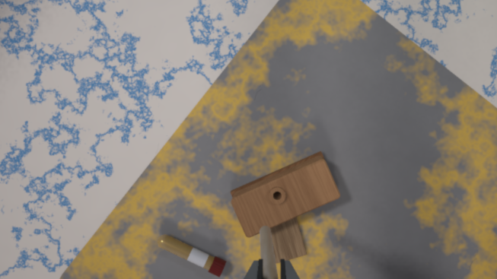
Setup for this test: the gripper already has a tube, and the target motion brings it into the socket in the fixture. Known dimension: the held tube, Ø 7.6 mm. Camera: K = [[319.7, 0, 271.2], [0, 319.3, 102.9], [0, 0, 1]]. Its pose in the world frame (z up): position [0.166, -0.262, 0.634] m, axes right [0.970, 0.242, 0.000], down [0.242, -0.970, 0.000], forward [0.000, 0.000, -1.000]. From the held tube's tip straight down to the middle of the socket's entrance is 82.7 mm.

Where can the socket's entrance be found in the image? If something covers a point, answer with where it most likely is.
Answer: (277, 195)
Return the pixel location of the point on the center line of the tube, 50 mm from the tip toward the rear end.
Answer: (268, 263)
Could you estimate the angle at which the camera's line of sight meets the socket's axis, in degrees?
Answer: 16°
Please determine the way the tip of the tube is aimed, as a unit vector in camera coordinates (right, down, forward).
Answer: [-0.05, 0.06, 1.00]
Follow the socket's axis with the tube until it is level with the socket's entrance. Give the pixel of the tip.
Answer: (267, 195)
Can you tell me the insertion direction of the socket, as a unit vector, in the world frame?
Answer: [0.00, 0.00, -1.00]
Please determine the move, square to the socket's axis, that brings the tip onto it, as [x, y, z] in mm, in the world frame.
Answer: [9.3, 2.3, 0.0]
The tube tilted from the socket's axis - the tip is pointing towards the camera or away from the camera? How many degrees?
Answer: Away, 4°
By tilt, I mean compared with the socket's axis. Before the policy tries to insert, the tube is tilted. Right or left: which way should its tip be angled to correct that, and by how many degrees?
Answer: Right, 3 degrees
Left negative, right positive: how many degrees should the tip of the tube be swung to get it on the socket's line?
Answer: 3°
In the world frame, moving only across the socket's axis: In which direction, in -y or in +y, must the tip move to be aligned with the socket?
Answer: +y
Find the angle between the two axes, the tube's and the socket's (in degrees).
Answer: 5°
